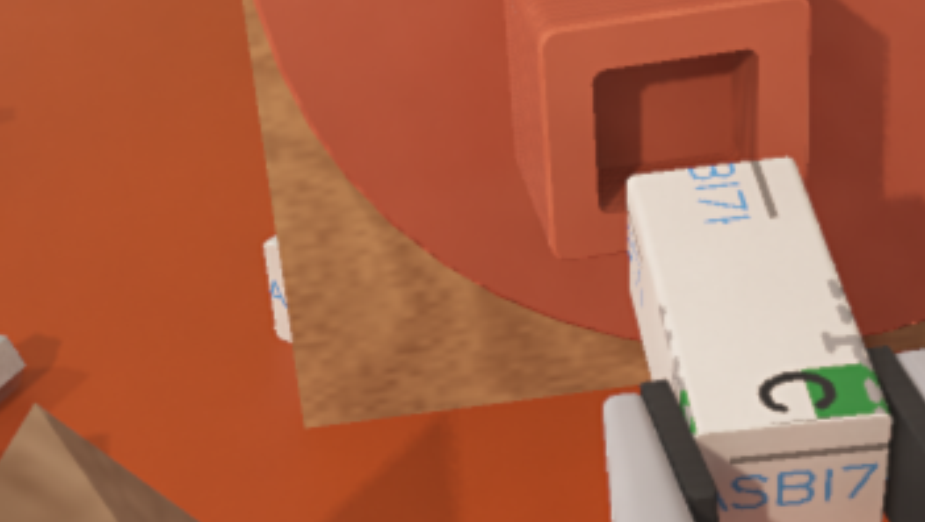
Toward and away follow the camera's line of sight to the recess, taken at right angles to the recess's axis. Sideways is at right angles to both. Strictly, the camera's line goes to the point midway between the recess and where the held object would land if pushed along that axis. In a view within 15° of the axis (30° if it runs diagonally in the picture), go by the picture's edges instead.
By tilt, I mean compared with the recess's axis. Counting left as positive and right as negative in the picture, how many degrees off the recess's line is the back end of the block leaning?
8°
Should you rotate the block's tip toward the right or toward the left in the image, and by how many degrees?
Toward the left, 8°
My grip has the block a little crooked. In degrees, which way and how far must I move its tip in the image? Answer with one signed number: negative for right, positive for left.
8°
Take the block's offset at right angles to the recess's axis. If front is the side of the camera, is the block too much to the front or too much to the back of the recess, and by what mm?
Too much to the back, 4.1 mm.
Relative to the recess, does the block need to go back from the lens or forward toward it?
Forward toward the lens, 4.1 mm.
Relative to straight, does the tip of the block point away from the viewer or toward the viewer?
toward
